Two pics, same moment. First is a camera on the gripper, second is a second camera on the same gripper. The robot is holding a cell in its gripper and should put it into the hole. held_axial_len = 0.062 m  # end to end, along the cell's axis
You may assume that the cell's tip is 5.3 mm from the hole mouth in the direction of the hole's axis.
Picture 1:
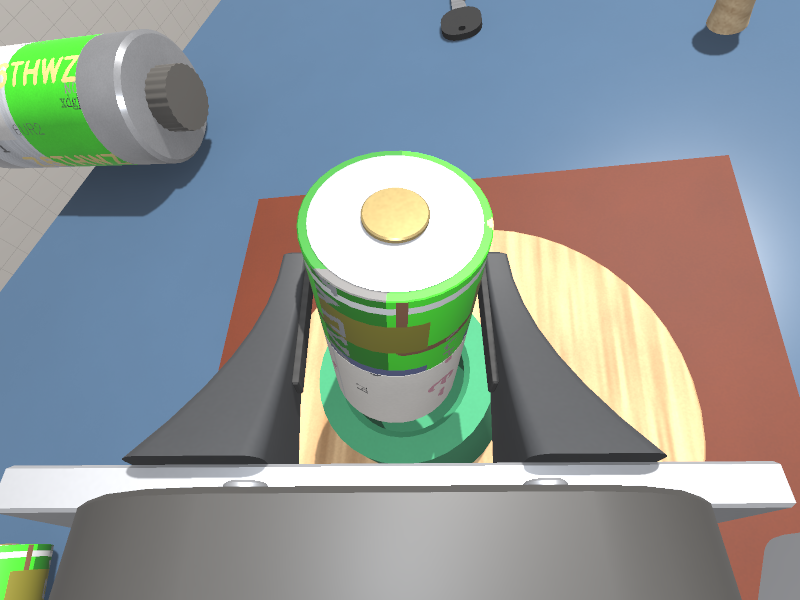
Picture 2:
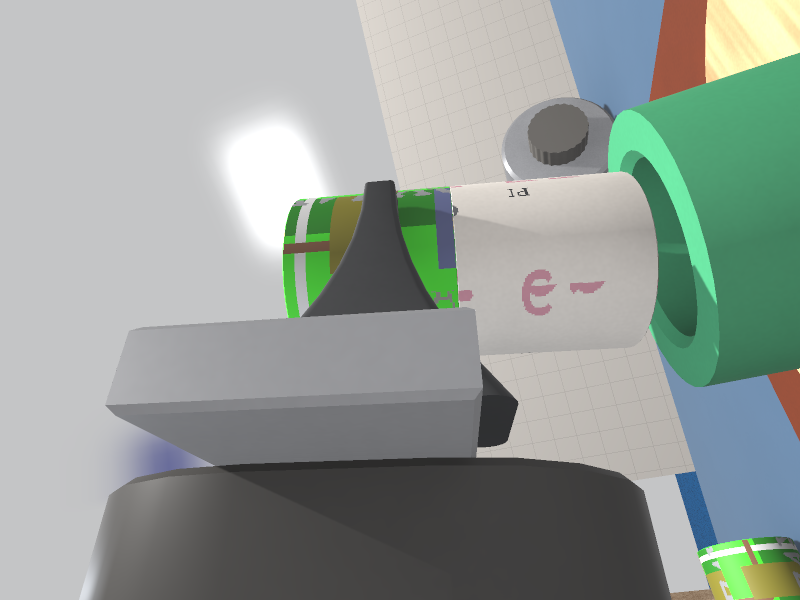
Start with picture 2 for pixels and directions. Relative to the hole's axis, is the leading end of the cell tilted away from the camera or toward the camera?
Away
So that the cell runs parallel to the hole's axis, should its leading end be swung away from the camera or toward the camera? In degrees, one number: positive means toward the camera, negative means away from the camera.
+8.9
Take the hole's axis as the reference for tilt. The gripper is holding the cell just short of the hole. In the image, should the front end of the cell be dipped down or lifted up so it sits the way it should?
up
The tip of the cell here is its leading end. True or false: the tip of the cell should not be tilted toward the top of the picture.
False
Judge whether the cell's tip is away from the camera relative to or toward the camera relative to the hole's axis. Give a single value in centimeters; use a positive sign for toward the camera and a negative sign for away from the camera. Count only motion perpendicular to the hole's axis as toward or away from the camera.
-0.1
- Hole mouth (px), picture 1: [404, 370]
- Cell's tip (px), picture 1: [395, 364]
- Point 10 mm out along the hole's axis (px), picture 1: [396, 359]
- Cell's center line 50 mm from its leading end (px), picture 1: [395, 256]
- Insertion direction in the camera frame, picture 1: [0.22, 0.43, 0.87]
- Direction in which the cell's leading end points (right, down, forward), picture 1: [-0.01, 0.52, 0.86]
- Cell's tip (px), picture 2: [621, 260]
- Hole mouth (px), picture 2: [652, 250]
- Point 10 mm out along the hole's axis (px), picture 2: [596, 264]
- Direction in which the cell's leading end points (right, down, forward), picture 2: [0.99, -0.06, -0.09]
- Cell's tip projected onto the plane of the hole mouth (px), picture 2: [651, 252]
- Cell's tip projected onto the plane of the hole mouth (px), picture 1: [400, 370]
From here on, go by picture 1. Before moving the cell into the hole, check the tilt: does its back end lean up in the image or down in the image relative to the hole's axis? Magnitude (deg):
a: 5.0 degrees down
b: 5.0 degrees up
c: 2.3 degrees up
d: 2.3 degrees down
b
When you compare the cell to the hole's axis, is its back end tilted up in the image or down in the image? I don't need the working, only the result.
Up
